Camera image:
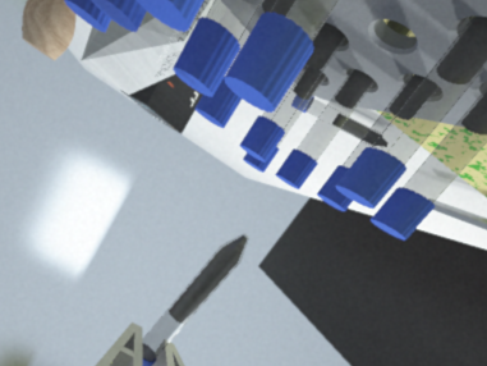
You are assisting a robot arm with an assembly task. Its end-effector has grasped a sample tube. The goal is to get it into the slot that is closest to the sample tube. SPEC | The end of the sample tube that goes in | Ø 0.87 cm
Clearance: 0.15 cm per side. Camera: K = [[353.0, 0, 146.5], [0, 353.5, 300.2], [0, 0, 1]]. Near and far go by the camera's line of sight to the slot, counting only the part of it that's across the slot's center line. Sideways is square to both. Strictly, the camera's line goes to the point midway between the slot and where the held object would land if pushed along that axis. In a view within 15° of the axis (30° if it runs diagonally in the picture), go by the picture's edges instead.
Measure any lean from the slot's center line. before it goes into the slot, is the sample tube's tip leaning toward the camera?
yes
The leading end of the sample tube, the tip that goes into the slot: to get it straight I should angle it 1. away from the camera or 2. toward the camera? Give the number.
1
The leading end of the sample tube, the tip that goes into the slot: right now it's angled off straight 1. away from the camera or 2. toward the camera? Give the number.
2
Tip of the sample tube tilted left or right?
Right
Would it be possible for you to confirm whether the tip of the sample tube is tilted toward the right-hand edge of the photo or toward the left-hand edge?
It is tilted toward the right-hand edge.
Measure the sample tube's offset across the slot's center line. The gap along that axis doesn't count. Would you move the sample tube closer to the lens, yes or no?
Yes
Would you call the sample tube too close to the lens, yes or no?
No
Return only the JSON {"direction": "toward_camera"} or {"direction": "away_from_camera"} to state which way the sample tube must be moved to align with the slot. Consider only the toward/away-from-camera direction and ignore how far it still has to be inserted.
{"direction": "toward_camera"}
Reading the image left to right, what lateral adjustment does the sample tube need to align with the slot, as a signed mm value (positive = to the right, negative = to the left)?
+1 mm
